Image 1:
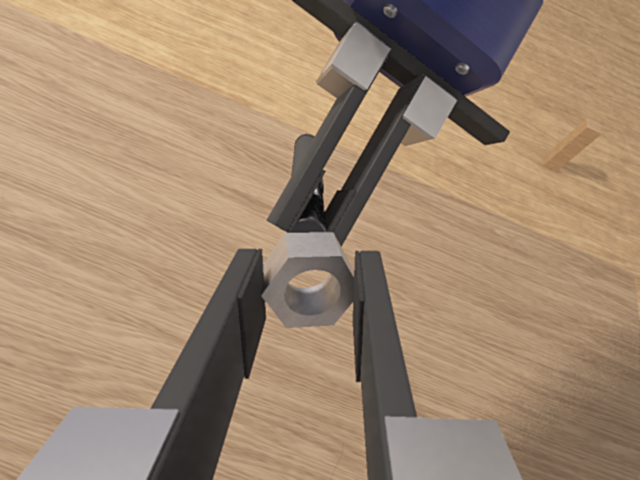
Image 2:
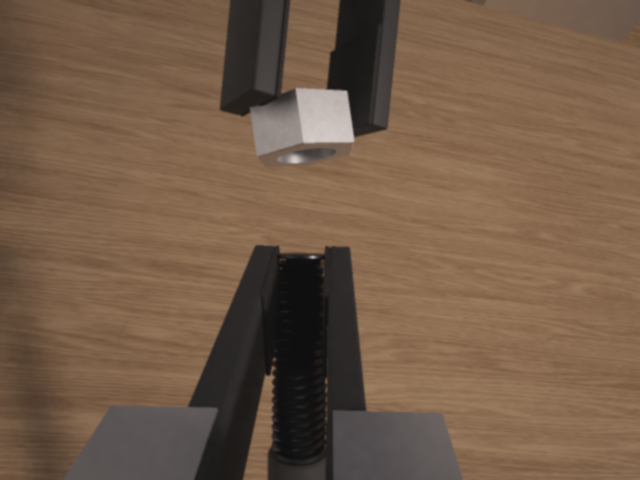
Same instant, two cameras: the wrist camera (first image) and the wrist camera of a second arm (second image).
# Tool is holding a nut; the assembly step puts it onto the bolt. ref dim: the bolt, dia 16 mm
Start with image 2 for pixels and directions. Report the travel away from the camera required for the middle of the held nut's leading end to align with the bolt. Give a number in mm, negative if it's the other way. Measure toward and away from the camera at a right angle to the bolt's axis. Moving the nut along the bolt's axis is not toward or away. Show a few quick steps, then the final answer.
Image 2: leading end at [307, 155], bolt at [301, 253]
Image 1: leading end at [306, 267], bolt at [306, 237]
Let g be the gap along the axis, d the offset away from image 2's camera, and s the offset to the right in image 2
s ≈ 1.3 mm
In image 2 it looks 27.2 mm out along the axis: 1.0 g + 0.04 d = 27.2
In image 1 it looks 9.4 mm out along the axis: 0.43 g + 0.79 d - 0.44 s = 9.4
Solving: g = 27.3 mm, d = -2.2 mm
=> +2.2
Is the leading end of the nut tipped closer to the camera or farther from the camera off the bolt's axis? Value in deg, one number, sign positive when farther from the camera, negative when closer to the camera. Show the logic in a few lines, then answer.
Leading end at [307, 155]
10 mm back along its center line: [301, 120]
If it were straight, that would be at [307, 119]
The difference has a component of 0.2 px farther from the camera
At about 1.02 px/mm, that's 0.2 / 1.02 = 0.2 mm
Its tail end leans asin(0.2 / 10) = 1° that way, so its leading end points closer to the camera
=> -1
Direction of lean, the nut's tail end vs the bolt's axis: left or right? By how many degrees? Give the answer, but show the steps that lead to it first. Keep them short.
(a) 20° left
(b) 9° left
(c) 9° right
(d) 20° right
Leading end at [307, 155]
10 mm back along its center line: [301, 120]
If it were straight, that would be at [307, 119]
The difference has a component of 5.6 px left
At about 3.6 px/mm, that's 5.6 / 3.6 = 1.6 mm
Its tail end leans asin(1.6 / 10) = 9° that way, so its leading end points right
=> b
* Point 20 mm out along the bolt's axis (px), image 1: [306, 263]
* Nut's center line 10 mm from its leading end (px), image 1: [310, 286]
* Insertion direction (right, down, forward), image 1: [-0.03, -0.43, 0.90]
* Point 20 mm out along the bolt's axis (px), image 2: [302, 183]
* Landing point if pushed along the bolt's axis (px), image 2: [305, 254]
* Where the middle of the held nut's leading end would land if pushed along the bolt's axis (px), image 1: [306, 231]
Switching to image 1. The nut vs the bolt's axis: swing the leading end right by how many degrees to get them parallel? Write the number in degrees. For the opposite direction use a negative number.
+7
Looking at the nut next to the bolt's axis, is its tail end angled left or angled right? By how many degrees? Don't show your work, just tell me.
Right, 7°
